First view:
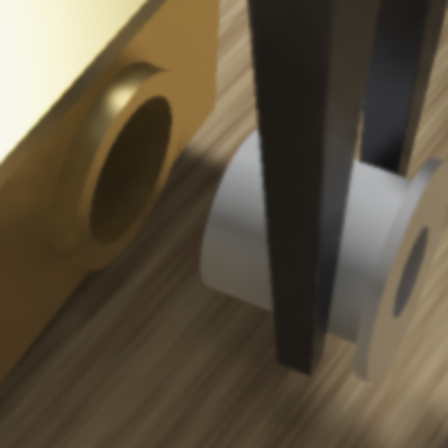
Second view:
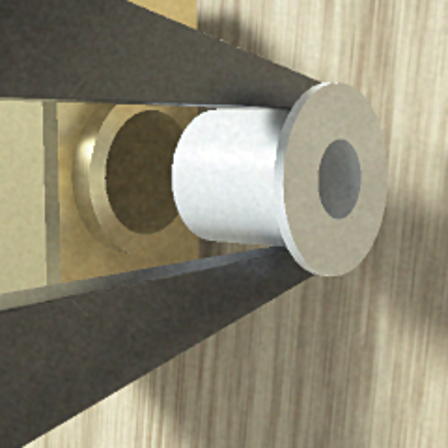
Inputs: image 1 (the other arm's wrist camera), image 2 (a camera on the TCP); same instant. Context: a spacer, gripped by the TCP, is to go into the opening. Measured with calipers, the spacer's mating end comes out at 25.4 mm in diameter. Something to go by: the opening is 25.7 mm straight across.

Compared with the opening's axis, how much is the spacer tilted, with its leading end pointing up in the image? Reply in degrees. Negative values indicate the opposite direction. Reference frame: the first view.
-3
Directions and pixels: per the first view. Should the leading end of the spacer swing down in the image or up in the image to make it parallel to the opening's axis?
Up
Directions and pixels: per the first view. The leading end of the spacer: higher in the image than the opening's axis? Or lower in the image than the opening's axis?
Higher
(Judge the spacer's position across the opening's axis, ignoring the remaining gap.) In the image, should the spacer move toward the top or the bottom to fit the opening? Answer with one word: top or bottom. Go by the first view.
bottom
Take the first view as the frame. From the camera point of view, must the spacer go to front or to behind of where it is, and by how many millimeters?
To behind, 0.7 mm
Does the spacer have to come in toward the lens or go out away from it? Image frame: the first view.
out
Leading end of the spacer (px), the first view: (237,207)
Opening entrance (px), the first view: (132,171)
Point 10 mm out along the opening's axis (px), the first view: (187,194)
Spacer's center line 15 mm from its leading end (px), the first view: (327,241)
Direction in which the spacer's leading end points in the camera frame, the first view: [-0.89, -0.29, 0.37]
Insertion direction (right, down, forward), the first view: [-0.87, -0.33, 0.37]
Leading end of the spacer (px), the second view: (217,175)
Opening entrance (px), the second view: (150,172)
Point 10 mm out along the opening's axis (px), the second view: (188,175)
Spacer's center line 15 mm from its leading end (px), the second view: (280,177)
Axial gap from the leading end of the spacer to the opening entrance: 18.5 mm
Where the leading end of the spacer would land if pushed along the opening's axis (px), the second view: (146,169)
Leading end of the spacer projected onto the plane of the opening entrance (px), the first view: (134,162)
